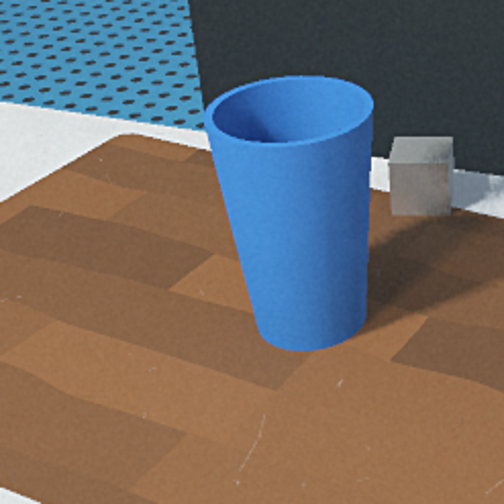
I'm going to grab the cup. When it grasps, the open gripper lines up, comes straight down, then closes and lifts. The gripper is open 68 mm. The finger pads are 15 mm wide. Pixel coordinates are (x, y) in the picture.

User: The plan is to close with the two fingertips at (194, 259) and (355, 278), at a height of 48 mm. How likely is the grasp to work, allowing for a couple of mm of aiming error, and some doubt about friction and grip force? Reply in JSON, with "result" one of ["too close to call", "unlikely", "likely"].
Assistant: {"result": "unlikely"}
